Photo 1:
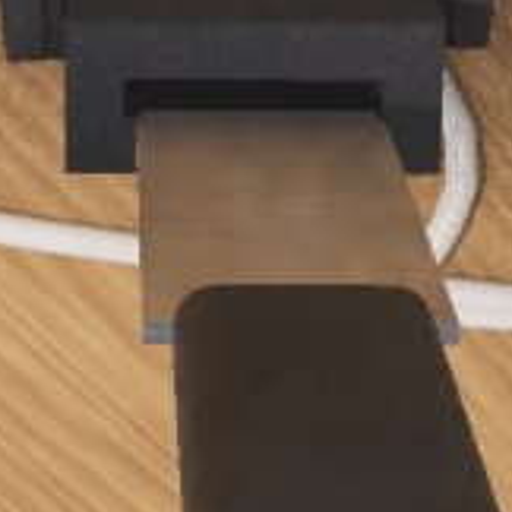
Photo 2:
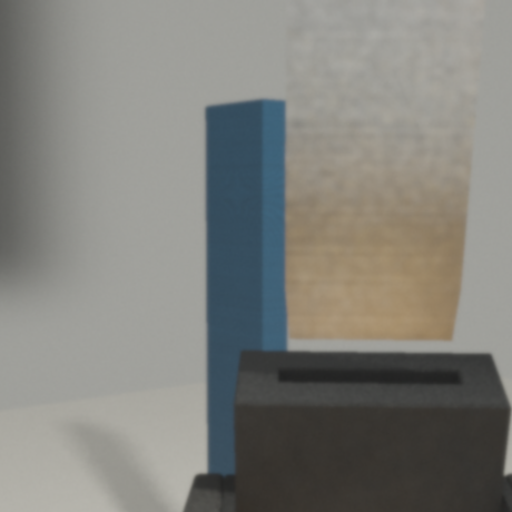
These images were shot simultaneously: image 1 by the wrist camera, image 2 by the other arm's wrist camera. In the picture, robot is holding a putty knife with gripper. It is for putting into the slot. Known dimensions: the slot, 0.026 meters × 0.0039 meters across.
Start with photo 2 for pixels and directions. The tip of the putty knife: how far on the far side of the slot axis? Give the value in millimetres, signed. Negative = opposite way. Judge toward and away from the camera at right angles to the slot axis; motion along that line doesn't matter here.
0.0
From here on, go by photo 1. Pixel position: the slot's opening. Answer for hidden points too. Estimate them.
(254, 99)
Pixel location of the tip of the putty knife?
(257, 114)
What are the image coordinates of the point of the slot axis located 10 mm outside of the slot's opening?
(259, 125)
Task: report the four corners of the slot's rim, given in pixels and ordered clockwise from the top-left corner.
(124, 79), (385, 80), (383, 119), (123, 118)
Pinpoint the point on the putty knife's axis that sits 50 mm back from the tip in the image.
(289, 273)
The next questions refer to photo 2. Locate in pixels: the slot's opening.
(368, 375)
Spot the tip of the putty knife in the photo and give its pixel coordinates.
(370, 338)
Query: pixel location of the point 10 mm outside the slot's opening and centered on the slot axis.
(371, 312)
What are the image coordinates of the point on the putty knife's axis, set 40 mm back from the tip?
(382, 49)
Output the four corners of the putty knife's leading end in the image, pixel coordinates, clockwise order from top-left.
(289, 336), (451, 338), (452, 340), (289, 339)
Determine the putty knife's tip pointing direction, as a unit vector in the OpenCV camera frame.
[0.01, 0.91, 0.42]
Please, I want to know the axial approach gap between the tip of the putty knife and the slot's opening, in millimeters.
6.0 mm
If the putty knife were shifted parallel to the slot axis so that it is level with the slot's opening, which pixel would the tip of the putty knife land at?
(368, 375)
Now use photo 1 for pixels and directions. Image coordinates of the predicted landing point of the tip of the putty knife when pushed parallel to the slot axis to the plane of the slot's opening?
(254, 99)
